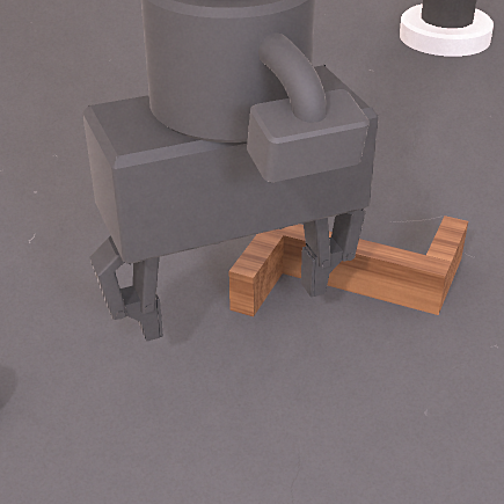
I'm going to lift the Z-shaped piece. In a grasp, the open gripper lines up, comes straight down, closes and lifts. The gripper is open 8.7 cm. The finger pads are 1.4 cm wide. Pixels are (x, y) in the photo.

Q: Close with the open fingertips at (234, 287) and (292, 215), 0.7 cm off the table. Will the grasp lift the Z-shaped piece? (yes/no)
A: no
